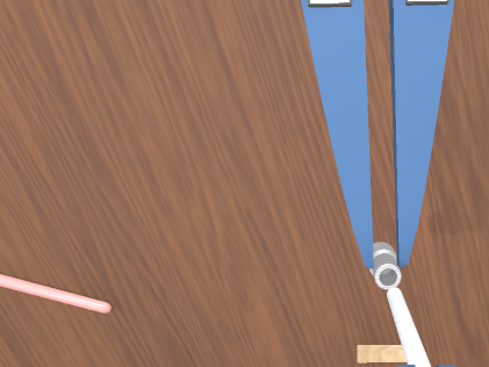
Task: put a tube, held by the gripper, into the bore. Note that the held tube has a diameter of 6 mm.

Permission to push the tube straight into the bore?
Yes. It's lined up and straight, so push it straight in.
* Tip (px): [394, 294]
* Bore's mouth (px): [388, 277]
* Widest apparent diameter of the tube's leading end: 15 px
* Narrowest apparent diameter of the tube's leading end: 14 px
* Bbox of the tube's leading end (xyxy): [386, 287, 401, 301]
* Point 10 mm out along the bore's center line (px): [390, 283]
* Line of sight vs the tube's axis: 19°
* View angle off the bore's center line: 17°
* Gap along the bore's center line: 25.4 mm
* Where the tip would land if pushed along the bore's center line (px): [388, 277]
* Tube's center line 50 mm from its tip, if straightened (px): [411, 344]
